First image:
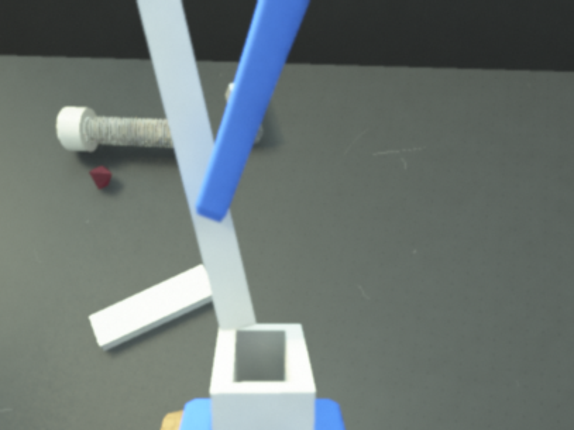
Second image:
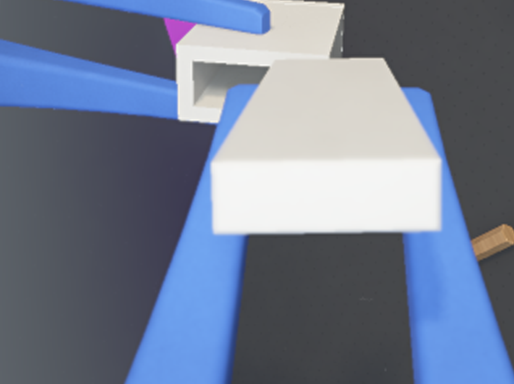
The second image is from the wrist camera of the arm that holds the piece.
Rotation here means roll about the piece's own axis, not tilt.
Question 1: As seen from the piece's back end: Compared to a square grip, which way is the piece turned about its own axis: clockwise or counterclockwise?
Counterclockwise
